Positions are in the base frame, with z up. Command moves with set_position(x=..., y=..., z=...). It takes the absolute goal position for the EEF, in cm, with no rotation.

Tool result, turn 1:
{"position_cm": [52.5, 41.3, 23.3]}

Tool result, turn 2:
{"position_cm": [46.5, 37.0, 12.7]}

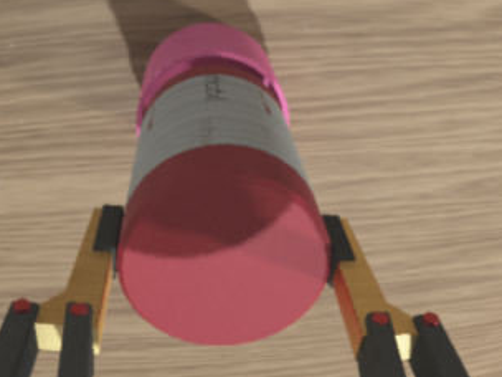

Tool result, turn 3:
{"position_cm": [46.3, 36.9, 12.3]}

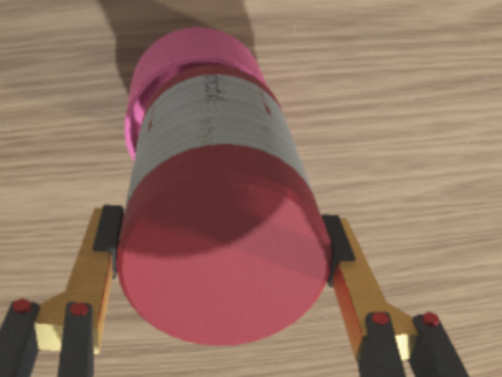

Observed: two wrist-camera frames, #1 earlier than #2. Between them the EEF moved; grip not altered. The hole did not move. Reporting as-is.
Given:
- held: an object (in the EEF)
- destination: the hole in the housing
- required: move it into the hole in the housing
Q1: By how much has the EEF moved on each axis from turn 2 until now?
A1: [-0.2, -0.1, -0.4]
